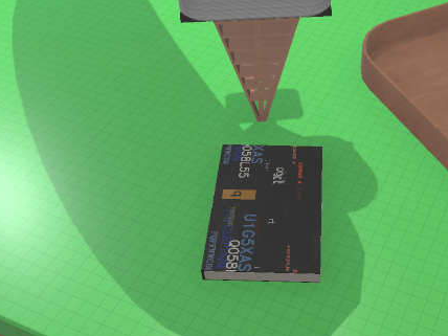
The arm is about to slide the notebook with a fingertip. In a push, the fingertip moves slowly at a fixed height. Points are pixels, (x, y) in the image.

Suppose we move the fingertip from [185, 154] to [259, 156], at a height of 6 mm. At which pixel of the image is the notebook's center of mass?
[267, 207]

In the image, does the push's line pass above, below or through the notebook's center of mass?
Above it

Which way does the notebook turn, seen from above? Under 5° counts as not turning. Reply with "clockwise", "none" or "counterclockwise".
clockwise
